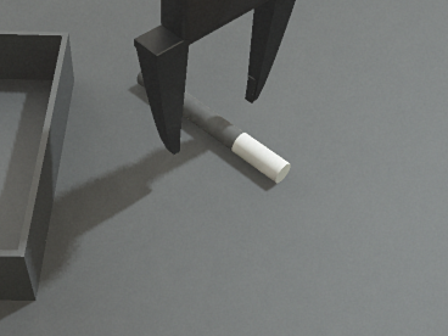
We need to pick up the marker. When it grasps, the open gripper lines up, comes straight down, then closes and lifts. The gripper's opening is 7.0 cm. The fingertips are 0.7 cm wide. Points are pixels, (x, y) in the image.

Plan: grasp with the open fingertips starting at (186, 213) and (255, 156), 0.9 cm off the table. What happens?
A finger hits the marker on the way in.
